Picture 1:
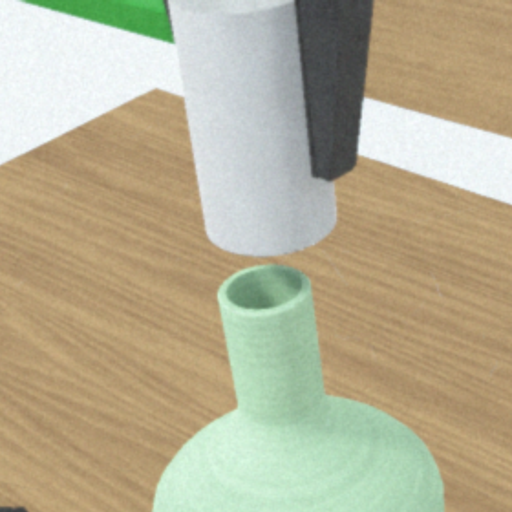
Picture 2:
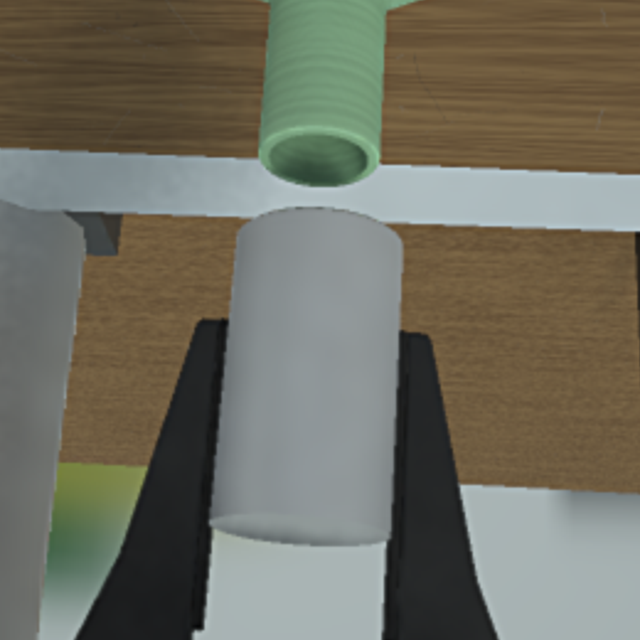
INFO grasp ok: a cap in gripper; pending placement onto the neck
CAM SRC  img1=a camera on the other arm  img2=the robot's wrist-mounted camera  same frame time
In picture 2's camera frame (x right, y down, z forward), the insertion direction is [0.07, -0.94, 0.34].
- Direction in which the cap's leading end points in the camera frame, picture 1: [0.07, 0.73, 0.68]
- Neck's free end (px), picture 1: (264, 288)

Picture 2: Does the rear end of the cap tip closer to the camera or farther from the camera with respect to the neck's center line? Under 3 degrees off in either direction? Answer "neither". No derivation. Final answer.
neither

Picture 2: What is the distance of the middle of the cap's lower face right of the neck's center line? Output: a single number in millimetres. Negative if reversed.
0.6
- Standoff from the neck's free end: 7.0 mm
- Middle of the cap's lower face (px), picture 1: (271, 224)
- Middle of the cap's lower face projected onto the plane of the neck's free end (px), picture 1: (279, 275)
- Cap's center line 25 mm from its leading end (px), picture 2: (301, 503)
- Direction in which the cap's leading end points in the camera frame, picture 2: [0.08, -0.94, 0.32]
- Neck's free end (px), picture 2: (318, 159)
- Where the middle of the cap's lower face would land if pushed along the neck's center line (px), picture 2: (323, 176)
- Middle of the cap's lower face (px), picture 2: (319, 242)

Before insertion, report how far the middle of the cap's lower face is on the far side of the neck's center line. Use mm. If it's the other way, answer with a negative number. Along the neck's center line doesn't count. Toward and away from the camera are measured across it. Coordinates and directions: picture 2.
3.1

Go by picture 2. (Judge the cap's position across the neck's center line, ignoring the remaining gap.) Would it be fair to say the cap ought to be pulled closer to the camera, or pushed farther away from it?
pulled
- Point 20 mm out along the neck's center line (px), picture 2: (305, 359)

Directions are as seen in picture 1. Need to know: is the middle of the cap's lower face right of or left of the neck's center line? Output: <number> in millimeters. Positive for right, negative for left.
2.1

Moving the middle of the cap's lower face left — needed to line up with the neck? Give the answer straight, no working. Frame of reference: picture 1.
Yes
